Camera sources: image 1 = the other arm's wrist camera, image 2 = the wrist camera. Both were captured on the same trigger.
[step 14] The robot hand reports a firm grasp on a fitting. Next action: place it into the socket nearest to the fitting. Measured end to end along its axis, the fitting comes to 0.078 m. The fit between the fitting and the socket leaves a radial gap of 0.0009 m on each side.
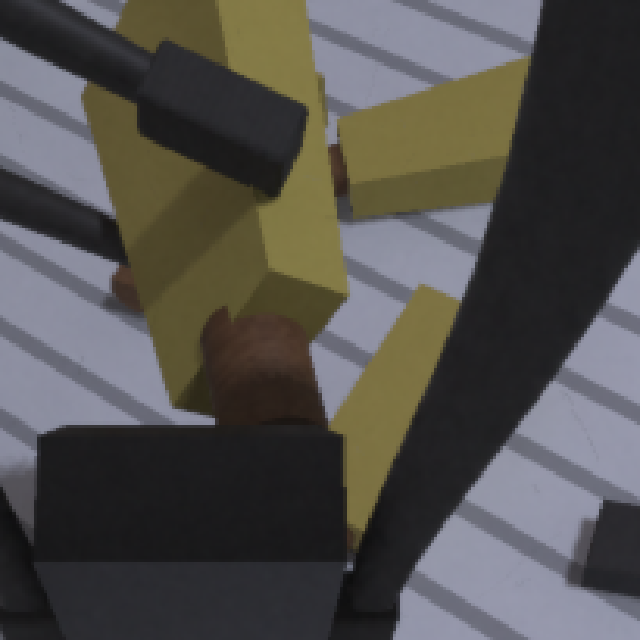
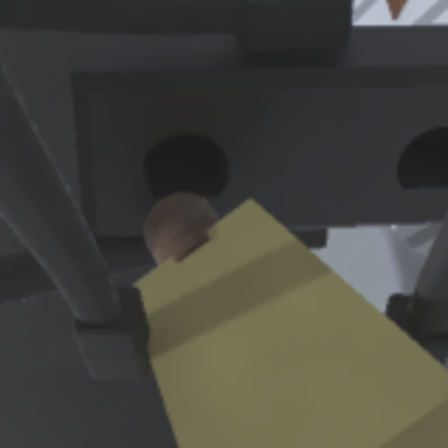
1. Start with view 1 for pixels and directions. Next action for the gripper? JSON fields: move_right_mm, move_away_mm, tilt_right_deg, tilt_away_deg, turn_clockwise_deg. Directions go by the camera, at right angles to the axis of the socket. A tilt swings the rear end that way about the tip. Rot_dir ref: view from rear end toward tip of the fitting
{"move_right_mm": -8.2, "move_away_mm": 1.4, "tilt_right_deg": 9, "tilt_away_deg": -12, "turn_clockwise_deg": 31}
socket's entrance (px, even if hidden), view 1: [208, 487]
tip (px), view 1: [278, 452]
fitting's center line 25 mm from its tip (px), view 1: [243, 292]
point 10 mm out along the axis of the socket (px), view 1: [208, 409]
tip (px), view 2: [179, 226]
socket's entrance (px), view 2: [186, 172]
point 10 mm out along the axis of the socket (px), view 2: [191, 208]
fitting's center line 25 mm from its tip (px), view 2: [226, 298]
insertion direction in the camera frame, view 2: [-0.15, -0.73, 0.66]
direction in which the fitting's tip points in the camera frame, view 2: [-0.36, -0.59, 0.73]
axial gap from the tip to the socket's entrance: 3.7 mm
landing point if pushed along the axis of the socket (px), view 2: [177, 214]
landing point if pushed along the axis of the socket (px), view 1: [278, 482]
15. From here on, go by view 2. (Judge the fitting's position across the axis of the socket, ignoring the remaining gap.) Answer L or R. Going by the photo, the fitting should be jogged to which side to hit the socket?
R
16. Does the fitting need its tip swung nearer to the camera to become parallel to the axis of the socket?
yes
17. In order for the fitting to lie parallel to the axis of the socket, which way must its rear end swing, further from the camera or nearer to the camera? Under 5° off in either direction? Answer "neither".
further
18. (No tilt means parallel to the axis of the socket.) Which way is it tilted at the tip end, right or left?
left
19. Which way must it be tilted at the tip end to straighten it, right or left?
right
